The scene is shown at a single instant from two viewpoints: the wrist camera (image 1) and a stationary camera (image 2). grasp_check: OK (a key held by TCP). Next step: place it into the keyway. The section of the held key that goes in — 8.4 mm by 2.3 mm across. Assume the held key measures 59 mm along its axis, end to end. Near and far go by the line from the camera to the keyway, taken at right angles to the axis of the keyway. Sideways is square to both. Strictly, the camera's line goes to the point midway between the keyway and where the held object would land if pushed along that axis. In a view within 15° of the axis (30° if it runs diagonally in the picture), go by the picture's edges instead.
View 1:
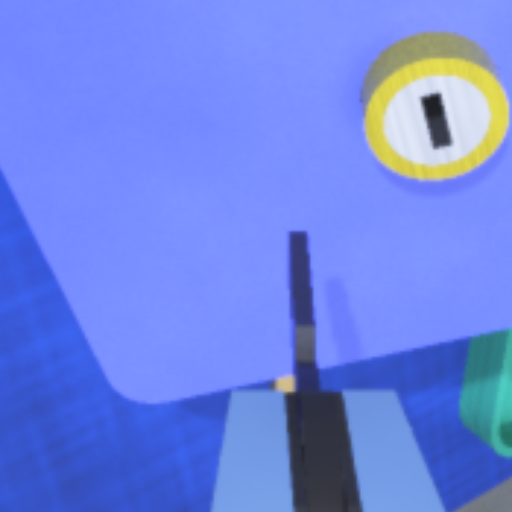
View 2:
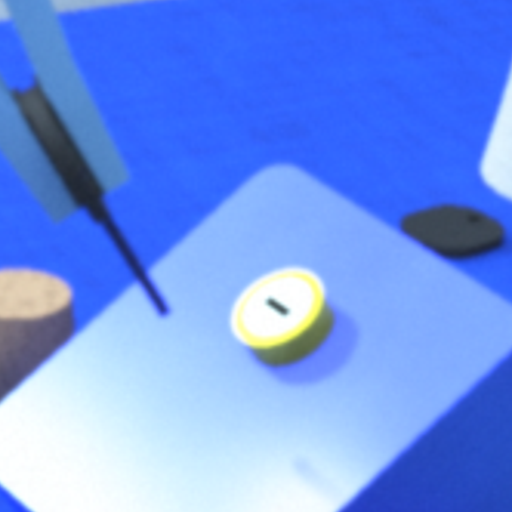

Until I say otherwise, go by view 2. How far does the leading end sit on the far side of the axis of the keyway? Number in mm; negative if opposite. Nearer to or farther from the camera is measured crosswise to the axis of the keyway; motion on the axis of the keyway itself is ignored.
-5
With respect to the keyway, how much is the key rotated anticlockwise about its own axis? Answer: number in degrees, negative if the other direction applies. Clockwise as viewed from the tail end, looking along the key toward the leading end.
-17
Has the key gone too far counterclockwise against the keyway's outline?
No
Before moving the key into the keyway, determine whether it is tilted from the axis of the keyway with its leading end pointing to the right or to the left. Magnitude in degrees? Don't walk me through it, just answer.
0 degrees
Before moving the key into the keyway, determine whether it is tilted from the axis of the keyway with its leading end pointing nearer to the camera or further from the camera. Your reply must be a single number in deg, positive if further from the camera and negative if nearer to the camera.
2
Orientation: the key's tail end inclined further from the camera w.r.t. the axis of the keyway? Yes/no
No
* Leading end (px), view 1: (297, 238)
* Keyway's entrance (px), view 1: (436, 121)
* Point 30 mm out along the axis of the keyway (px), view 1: (467, 258)
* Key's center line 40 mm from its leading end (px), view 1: (313, 488)
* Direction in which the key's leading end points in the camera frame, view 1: [0.00, -0.62, 0.78]
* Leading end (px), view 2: (165, 311)
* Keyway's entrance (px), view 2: (277, 306)
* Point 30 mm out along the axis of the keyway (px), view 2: (217, 206)
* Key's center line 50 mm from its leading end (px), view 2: (56, 140)
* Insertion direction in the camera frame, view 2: [0.42, 0.54, 0.73]
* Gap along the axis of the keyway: 19 mm
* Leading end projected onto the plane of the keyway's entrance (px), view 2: (204, 372)
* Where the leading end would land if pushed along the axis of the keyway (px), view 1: (293, 155)
